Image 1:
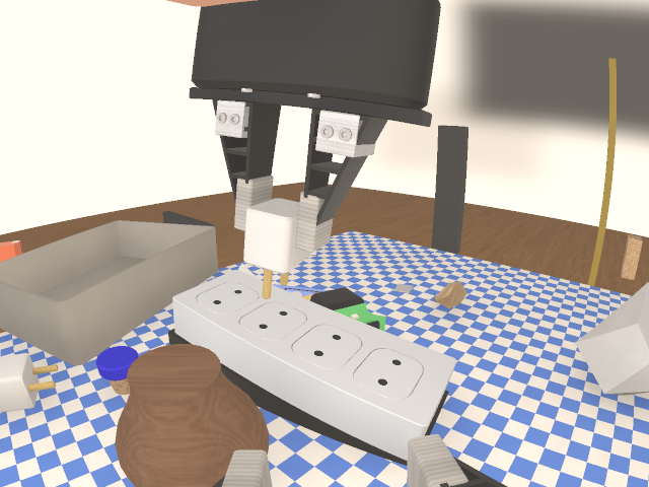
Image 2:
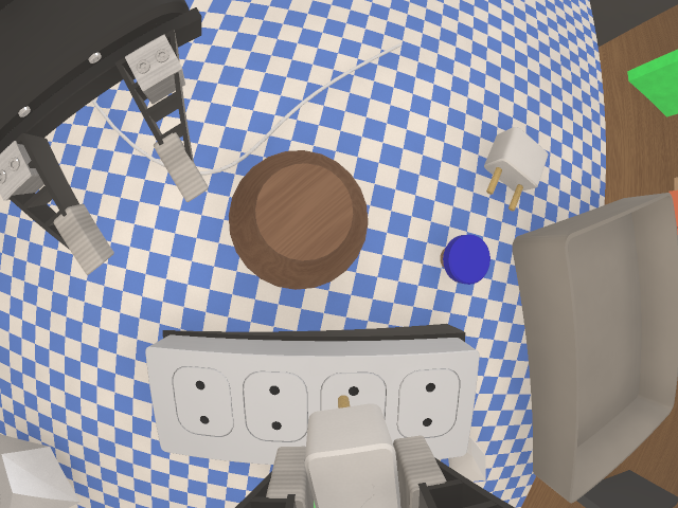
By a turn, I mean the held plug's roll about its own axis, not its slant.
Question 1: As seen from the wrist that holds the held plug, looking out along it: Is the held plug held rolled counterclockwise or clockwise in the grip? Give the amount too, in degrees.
4.5° counterclockwise
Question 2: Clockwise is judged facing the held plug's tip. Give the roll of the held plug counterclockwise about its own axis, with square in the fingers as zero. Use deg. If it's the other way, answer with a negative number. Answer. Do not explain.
-4.5
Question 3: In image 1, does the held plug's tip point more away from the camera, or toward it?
Away
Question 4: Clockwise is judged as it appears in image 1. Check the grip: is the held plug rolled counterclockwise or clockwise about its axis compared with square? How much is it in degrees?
4.5° counterclockwise
